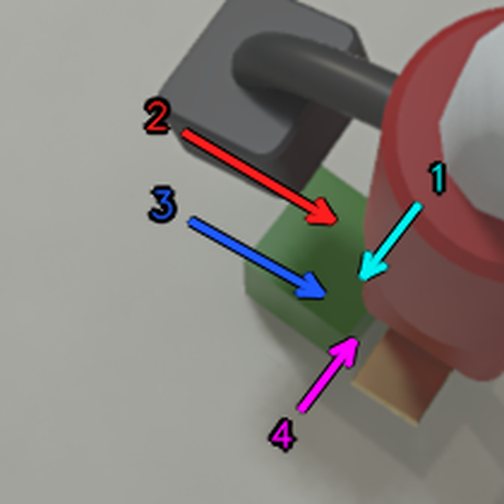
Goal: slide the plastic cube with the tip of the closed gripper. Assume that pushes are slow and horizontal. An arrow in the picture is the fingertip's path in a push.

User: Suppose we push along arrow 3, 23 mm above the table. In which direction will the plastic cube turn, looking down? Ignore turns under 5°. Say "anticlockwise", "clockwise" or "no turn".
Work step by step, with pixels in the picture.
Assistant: The push goes from (192, 221) to (320, 293).
In the picture, it goes mostly right.
The center of mass is at (330, 266).
The push's line passes below the center of mass.
Pushing right, below the center of mass, turns it counterclockwise.
Answer: anticlockwise
